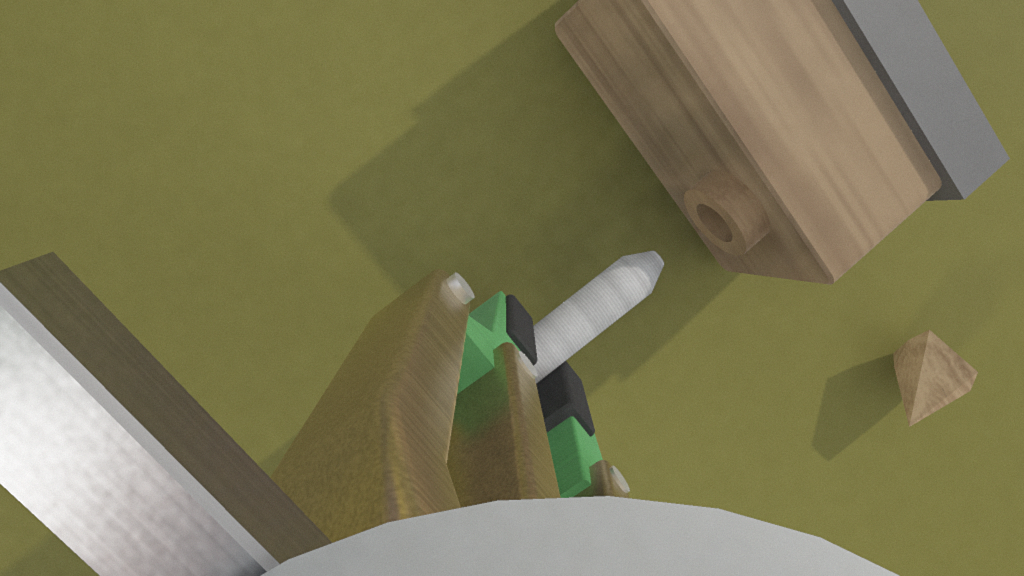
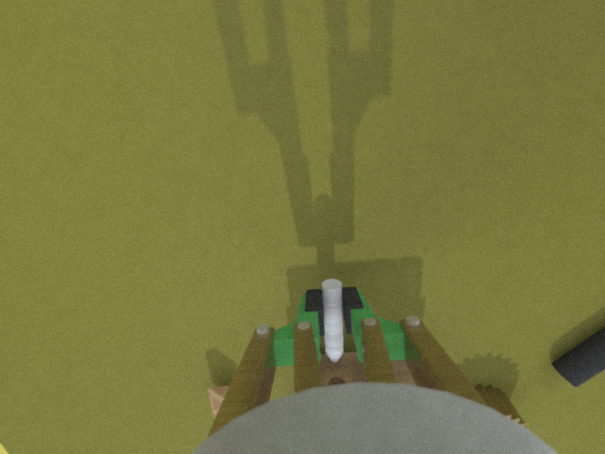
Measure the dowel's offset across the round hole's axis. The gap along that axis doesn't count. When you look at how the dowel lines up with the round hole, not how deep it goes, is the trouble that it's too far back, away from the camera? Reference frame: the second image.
Yes
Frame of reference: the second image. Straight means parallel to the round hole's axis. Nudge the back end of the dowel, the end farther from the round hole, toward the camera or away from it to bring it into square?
Toward the camera
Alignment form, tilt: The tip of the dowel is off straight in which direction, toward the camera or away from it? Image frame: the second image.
The tip is off straight by 3° toward the camera.
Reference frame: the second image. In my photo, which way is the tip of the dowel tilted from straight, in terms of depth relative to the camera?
Toward the camera
